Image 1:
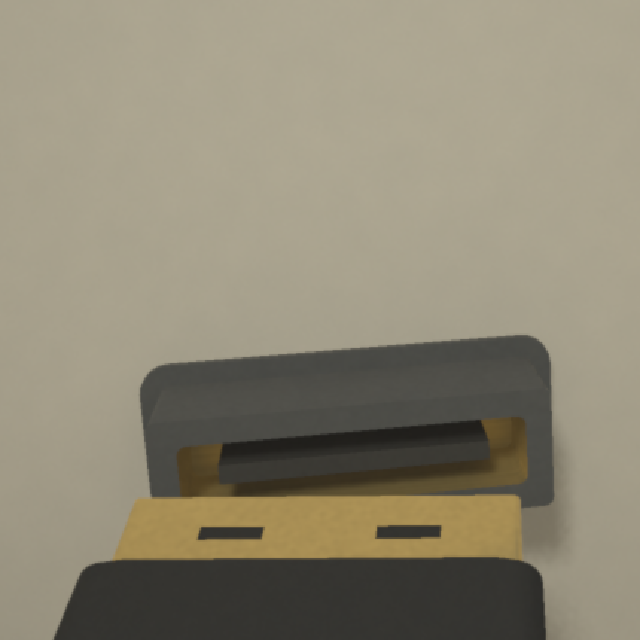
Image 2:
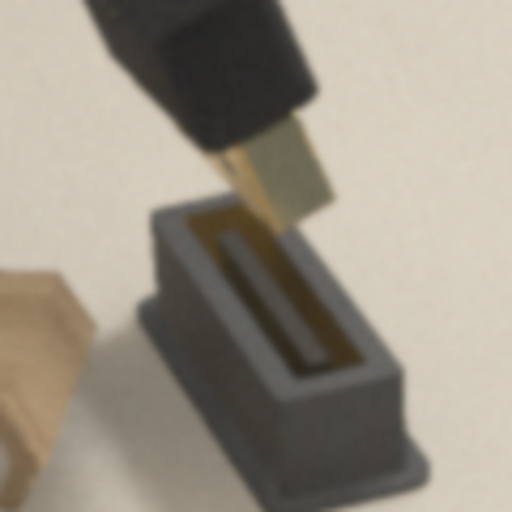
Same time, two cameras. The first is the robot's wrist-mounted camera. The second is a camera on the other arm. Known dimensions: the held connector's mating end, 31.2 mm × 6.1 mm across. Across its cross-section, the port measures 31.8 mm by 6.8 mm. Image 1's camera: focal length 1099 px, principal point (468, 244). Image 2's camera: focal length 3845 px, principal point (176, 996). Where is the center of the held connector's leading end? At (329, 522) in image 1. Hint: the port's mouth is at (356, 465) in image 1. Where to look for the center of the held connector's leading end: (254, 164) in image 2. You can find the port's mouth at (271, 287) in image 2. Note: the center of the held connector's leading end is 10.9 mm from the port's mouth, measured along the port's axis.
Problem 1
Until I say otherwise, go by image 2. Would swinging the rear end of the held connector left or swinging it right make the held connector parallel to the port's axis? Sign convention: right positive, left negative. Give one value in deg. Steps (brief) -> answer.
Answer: Leading end at (254, 164)
10 mm back along its center line: (208, 66)
If it were straight, that would be at (247, 59)
The difference has a component of 39.8 px left
At about 11.65 px/mm, that's 39.8 / 11.65 = 3.4 mm
Its rear end leans asin(3.4 / 10) = 20° that way, so its leading end points right
Answer: 20
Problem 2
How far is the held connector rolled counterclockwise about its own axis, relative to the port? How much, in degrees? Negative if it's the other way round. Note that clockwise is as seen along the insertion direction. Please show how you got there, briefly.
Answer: Across its leading end, its midline runs from (224, 181) to (285, 147)
Matched to the port, that would run from (224, 181) to (285, 147)
So it's rolled about 0°
Answer: 0
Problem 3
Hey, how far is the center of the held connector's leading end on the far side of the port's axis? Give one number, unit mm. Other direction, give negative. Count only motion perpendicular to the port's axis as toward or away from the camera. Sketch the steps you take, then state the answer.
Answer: Image 2: leading end at (254, 164), port at (271, 287)
Image 1: leading end at (329, 522), port at (356, 465)
Let g be the gap along the axis, d the offset away from image 2's camera, and s the offset to the right in image 2
s ≈ -0.8 mm
In image 2 it looks 10.7 mm out along the axis: 0.87 g + 0.5 d = 10.7
In image 1 it looks -2.5 mm across the axis (right is positive): -0.95 d + 0.32 s = -2.5
Solving: g = 10.9 mm, d = 2.4 mm
Answer: 2.4
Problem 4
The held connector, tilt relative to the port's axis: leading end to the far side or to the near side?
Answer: Near side
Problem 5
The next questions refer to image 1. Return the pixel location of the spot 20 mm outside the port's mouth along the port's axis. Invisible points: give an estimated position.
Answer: (365, 573)
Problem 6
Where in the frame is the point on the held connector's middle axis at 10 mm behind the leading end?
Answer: (313, 620)
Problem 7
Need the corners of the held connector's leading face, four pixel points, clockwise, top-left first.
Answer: (134, 495), (520, 492), (520, 548), (147, 550)
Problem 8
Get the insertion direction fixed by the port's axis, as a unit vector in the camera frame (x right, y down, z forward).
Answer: [-0.13, -0.20, 0.97]
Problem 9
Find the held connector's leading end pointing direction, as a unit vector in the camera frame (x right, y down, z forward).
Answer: [0.02, -0.50, 0.86]
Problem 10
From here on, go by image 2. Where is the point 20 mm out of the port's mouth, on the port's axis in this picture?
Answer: (258, 81)
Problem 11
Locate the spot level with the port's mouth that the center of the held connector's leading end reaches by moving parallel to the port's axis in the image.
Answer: (262, 274)
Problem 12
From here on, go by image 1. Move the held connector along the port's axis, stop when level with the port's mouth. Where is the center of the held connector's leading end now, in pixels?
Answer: (328, 468)
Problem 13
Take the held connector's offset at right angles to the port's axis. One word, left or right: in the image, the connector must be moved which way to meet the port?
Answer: right
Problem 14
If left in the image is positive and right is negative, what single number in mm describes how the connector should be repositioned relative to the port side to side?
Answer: -2.5 mm
